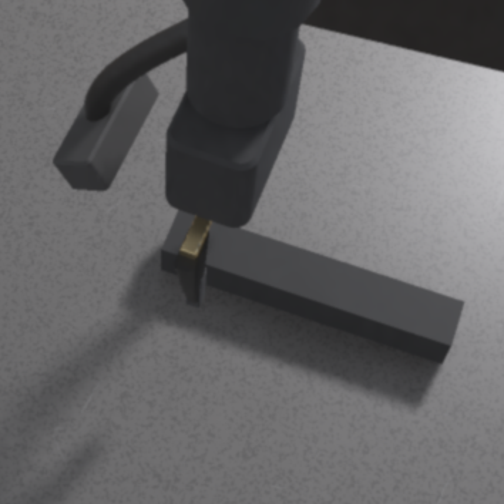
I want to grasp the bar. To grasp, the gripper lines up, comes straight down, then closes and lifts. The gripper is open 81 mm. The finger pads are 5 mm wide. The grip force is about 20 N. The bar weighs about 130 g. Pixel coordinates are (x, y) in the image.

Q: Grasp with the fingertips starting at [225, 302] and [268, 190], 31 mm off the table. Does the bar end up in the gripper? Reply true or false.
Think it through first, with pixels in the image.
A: Way in: clear.
Between the pads: nothing. They close 5 mm short of it.
Answer: false
